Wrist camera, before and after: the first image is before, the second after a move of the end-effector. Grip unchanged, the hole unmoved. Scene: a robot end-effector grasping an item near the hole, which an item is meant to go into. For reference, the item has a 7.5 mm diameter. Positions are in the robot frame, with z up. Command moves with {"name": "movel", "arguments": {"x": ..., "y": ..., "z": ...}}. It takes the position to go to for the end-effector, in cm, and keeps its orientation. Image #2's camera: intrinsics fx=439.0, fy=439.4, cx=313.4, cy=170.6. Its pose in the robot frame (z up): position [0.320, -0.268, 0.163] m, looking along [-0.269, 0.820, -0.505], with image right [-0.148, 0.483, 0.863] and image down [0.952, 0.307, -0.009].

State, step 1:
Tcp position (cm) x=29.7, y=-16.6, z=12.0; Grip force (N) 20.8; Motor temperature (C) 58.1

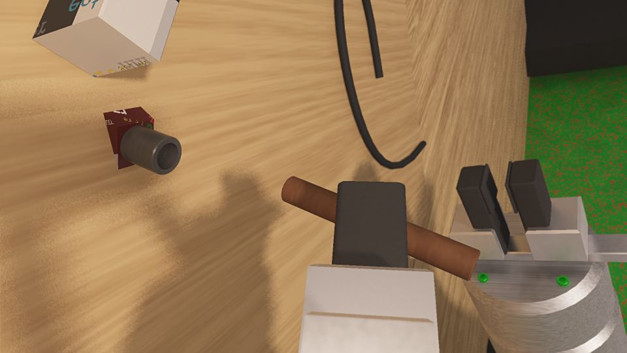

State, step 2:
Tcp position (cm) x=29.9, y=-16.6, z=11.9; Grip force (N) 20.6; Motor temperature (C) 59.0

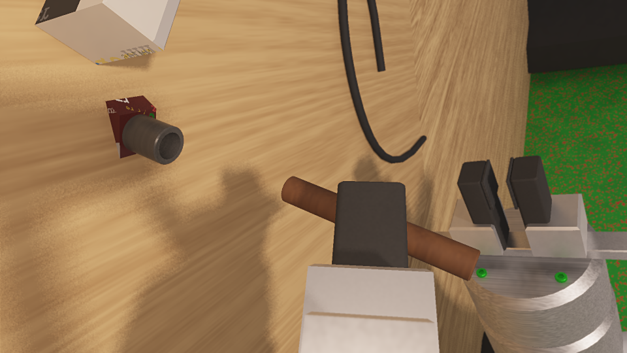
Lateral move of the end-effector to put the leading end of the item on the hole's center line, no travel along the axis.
{"name": "movel", "arguments": {"x": 30.1, "y": -16.7, "z": 11.9}}
